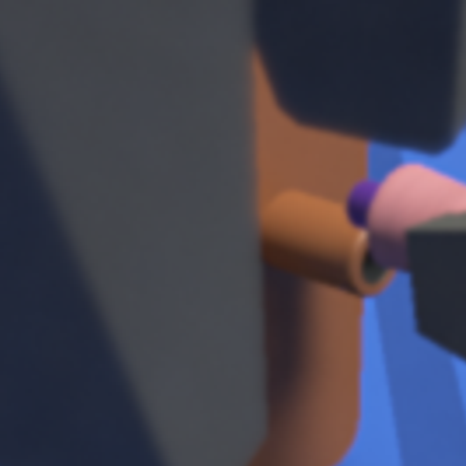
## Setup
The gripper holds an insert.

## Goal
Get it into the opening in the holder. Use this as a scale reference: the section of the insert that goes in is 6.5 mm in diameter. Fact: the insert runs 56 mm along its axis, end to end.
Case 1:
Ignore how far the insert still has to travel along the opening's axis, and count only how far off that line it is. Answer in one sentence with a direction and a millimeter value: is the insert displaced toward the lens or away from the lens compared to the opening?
It is displaced 15 mm toward the lens.

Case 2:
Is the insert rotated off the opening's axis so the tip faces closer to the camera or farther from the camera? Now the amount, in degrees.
2° farther

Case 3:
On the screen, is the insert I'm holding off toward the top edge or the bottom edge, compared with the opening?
top

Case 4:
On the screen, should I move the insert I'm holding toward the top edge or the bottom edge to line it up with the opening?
bottom

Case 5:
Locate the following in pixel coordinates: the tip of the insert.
(362, 203)

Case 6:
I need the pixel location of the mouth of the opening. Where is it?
(377, 259)

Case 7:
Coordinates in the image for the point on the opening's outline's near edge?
(364, 255)

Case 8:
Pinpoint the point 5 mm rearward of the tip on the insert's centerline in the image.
(391, 212)

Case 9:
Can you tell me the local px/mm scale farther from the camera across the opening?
4.2

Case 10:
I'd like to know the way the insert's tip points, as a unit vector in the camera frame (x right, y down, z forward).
[-0.83, -0.23, 0.51]

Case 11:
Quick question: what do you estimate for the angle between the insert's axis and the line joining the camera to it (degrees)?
51

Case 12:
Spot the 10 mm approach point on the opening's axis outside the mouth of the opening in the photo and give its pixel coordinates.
(435, 278)

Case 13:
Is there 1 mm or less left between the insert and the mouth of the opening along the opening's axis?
no

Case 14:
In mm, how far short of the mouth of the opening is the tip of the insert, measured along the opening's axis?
5 mm

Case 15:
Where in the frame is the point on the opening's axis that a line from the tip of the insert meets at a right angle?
(407, 269)

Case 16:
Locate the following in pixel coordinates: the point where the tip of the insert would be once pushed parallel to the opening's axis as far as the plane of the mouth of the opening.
(331, 193)
